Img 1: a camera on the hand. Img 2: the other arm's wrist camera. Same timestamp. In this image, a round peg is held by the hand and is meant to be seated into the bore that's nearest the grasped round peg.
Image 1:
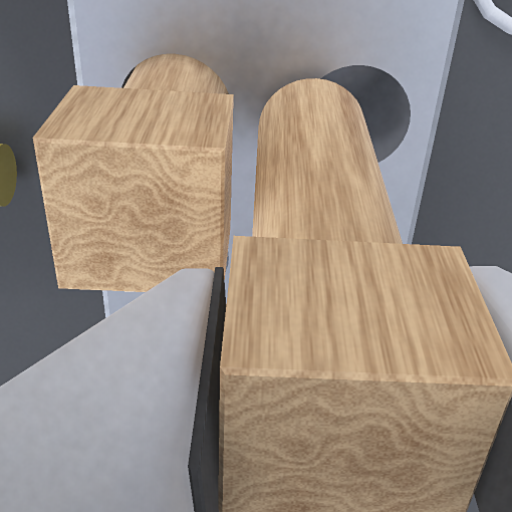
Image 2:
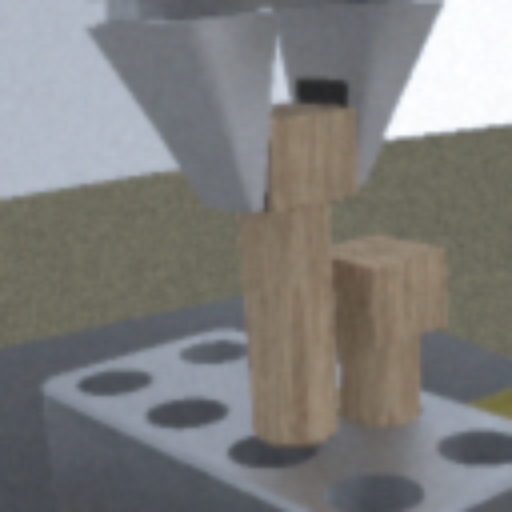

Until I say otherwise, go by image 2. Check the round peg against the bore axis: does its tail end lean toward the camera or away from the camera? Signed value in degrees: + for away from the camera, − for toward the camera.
0
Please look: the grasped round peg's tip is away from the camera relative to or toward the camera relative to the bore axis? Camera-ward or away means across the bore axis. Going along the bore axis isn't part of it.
away
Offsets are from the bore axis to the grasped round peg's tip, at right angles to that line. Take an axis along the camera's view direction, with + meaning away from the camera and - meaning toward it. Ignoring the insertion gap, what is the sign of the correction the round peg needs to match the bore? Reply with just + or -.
-
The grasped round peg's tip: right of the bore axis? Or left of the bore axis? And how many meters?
right, 0.006 m
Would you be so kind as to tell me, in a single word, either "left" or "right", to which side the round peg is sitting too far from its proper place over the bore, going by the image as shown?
right
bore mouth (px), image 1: [354, 119]
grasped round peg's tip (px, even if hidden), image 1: [311, 126]
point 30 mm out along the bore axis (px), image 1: [372, 185]
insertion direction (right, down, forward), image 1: [-0.01, -0.55, 0.83]
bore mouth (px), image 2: [272, 450]
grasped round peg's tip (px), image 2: [295, 434]
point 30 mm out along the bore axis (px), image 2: [266, 343]
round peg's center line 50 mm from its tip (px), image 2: [286, 255]
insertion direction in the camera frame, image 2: [0.07, 0.93, 0.36]
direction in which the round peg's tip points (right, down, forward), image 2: [0.07, 0.93, 0.36]
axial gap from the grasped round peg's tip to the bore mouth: 0.001 m
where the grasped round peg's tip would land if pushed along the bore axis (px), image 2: [296, 438]
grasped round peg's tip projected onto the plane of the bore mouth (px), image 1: [310, 124]
